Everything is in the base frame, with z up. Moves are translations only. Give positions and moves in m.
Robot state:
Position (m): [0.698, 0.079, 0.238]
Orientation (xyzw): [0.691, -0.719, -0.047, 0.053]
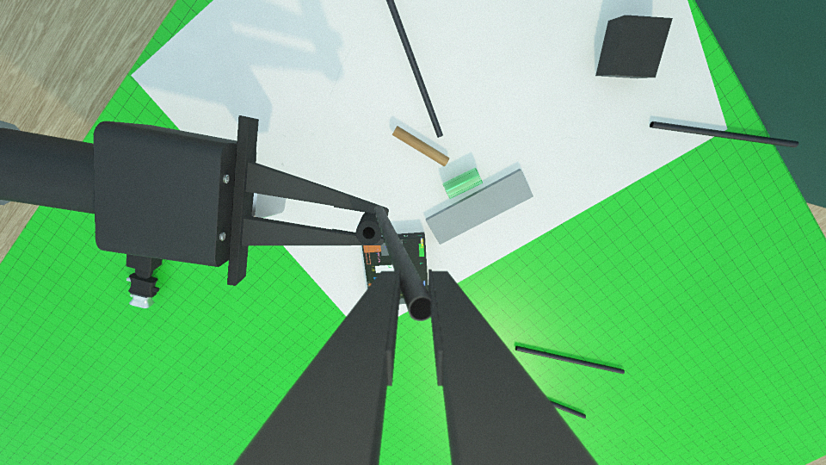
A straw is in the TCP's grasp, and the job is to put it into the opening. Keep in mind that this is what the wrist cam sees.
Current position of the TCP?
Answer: [0.698, 0.079, 0.238]
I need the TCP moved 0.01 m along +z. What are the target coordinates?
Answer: [0.698, 0.079, 0.248]
